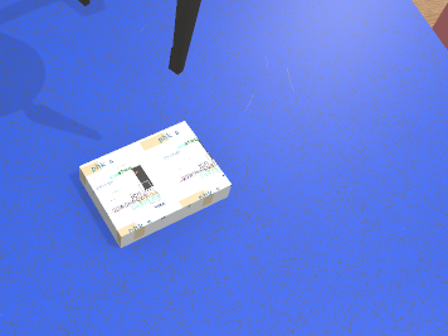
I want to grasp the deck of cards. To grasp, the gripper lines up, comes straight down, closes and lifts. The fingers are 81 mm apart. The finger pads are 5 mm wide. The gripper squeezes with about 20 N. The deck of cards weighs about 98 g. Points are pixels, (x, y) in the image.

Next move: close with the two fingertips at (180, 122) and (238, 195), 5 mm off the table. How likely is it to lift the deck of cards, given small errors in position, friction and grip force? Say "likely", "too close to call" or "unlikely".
unlikely
